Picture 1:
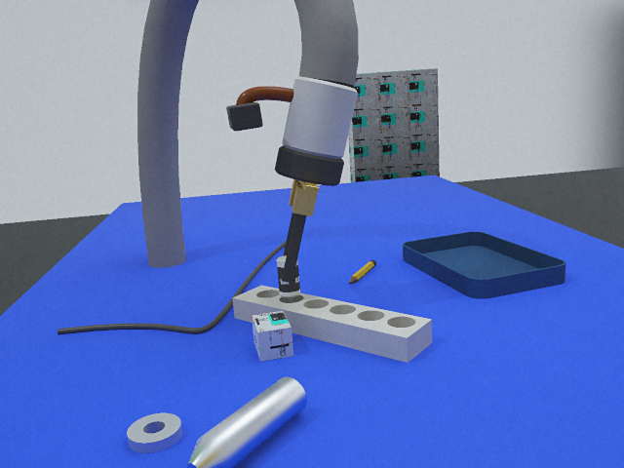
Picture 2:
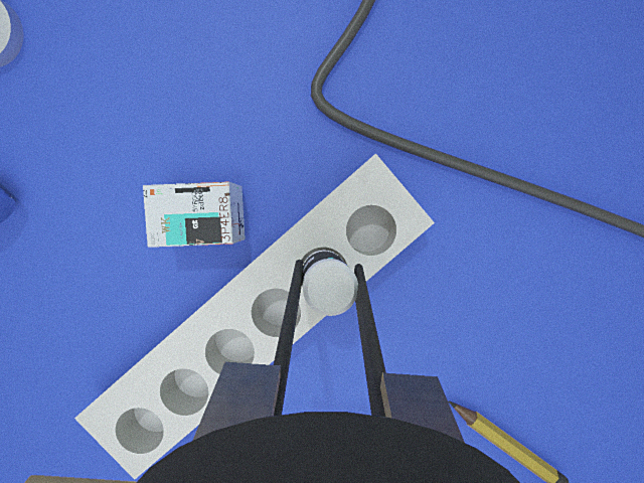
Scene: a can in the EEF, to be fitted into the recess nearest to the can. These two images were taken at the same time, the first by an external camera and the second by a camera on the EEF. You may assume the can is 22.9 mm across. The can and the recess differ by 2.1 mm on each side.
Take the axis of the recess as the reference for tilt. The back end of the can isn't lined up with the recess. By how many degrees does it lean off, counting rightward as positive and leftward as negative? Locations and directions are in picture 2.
+3.8°
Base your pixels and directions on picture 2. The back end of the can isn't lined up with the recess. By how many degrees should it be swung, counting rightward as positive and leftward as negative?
-3.8°
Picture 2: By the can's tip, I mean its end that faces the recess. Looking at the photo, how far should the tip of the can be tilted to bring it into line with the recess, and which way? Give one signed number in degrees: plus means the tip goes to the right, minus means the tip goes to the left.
3.8°
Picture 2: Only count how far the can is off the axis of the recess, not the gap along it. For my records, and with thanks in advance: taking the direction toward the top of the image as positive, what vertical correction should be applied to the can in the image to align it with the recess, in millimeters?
-1.1 mm
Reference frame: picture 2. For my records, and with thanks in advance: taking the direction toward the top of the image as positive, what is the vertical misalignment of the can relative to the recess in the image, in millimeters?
+1.1 mm
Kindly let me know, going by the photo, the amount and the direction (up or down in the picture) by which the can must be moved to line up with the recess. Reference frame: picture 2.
Down, 1.1 mm
